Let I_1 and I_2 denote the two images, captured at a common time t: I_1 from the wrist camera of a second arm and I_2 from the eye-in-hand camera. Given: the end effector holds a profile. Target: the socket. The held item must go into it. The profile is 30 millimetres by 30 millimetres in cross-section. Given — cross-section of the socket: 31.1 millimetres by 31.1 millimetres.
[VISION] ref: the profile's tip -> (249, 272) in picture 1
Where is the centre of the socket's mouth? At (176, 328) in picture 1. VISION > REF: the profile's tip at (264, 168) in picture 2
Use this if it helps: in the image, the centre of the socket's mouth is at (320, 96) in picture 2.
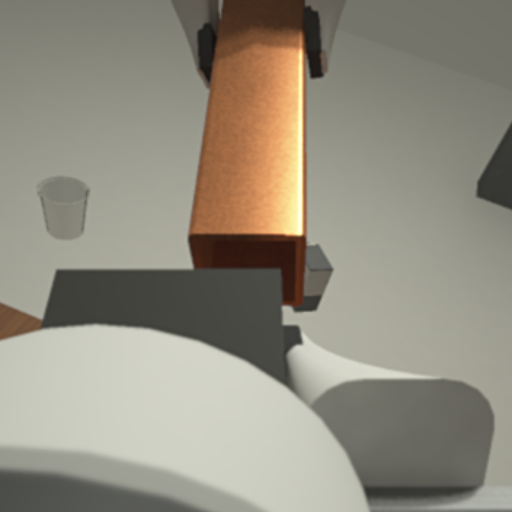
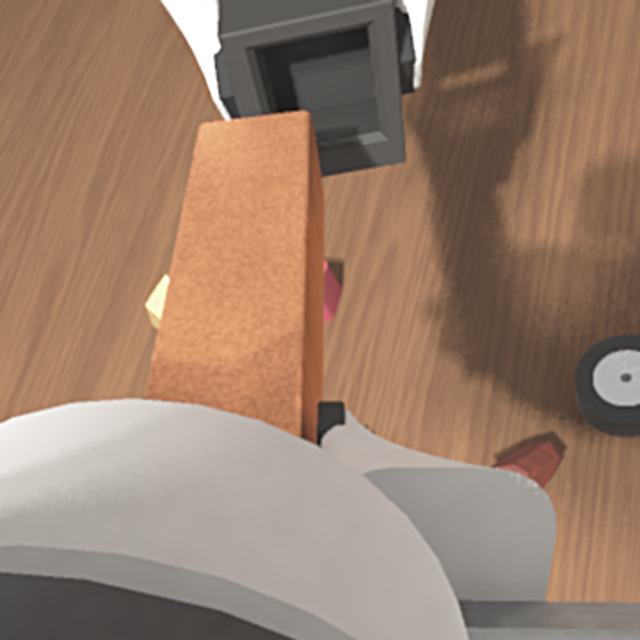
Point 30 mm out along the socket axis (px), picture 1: (185, 240)
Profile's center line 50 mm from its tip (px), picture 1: (257, 151)
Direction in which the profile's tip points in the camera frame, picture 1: [-0.05, 0.85, -0.53]
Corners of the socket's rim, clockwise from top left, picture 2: (253, 53), (369, 29), (380, 135), (279, 154)
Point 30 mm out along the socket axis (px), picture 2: (326, 162)
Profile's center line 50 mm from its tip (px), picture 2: (252, 297)
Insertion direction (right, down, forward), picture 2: [-0.05, -0.84, 0.54]
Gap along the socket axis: 22 mm
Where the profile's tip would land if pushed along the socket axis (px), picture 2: (264, 121)
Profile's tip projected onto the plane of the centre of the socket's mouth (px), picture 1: (249, 338)
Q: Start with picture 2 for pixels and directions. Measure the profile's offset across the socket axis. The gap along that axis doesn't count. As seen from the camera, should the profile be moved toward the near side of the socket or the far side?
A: near
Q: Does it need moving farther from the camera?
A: No.
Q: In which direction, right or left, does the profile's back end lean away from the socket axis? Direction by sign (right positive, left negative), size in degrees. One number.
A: -3
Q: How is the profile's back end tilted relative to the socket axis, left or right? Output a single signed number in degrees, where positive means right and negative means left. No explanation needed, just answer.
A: -3
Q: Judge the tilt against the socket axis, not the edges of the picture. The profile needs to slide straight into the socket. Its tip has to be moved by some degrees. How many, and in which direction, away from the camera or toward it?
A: 2 degrees, toward the camera.
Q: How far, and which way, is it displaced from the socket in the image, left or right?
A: 16 mm left
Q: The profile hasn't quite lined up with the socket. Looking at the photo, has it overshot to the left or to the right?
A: It has overshot to the left.
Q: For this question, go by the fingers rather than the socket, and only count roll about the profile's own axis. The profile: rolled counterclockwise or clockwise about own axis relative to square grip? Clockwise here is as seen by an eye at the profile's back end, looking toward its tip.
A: Counterclockwise
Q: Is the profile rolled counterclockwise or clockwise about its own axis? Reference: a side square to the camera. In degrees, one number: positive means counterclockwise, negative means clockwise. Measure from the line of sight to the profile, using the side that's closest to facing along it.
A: 16
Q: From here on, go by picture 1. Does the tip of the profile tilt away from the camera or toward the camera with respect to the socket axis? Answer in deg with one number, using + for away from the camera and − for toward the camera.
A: 3
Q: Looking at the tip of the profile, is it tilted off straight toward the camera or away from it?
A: Away
